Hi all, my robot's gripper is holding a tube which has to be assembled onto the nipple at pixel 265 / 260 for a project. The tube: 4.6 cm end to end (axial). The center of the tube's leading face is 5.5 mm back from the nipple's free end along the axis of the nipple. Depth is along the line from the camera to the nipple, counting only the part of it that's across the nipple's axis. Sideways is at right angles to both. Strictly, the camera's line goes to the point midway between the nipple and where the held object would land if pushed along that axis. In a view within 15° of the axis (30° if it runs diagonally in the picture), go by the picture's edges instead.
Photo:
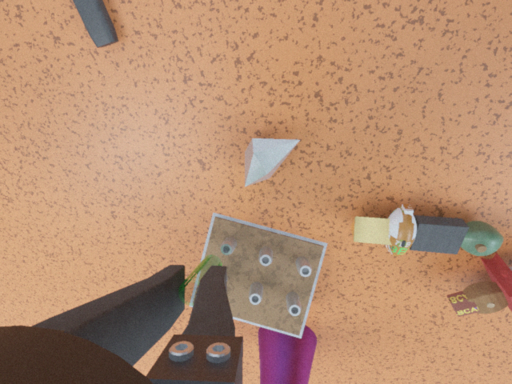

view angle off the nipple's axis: 16 deg
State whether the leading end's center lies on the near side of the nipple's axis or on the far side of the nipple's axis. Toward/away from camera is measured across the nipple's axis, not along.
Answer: far side
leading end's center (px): (212, 264)
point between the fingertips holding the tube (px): (197, 287)
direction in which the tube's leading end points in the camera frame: [0.05, -0.03, 1.00]
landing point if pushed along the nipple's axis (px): (213, 262)
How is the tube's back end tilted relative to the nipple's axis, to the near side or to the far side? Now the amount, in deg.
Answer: 0 deg
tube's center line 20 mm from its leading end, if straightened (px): (204, 275)
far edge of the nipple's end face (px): (263, 265)
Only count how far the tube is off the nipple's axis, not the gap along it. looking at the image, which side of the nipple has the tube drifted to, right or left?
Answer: left
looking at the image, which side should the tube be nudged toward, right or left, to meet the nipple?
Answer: right
